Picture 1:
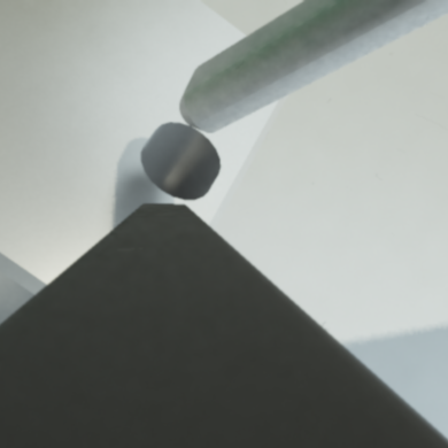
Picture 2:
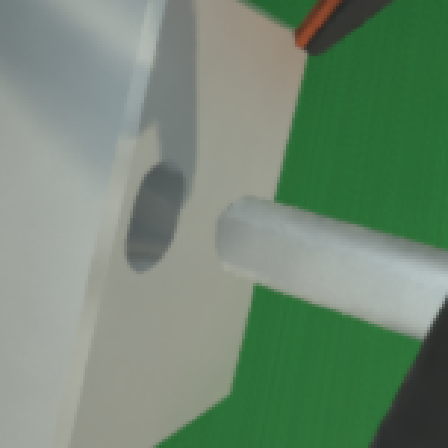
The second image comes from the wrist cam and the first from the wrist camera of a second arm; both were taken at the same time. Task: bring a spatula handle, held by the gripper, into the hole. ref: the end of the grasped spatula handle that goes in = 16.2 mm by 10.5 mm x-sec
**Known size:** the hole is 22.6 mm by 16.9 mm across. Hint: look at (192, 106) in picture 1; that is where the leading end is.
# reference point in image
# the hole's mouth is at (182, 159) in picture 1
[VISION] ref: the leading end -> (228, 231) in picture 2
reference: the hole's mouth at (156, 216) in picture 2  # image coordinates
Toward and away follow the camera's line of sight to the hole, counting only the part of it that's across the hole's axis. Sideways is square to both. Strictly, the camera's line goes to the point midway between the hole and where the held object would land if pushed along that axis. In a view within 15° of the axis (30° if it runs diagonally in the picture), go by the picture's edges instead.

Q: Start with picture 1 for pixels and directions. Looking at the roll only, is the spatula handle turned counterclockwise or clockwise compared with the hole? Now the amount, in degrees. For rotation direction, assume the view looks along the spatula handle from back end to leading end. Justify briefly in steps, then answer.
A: Across its leading end, its midline runs from (182, 95) to (202, 117)
Matched to the hole, that would run from (183, 94) to (202, 119)
So it's rolled about 7° counterclockwise
So: counterclockwise, 7 deg

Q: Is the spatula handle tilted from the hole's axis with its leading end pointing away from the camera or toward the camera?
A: away

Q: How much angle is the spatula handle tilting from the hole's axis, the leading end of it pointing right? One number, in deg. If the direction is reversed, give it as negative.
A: -21
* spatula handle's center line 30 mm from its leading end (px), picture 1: (319, 35)
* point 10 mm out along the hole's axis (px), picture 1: (204, 129)
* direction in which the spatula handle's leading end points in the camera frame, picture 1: [-0.68, 0.22, 0.70]
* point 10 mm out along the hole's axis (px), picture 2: (204, 228)
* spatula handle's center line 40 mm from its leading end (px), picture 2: (392, 282)
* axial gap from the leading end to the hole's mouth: 12.7 mm
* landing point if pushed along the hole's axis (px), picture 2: (168, 215)
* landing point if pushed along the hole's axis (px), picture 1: (165, 146)
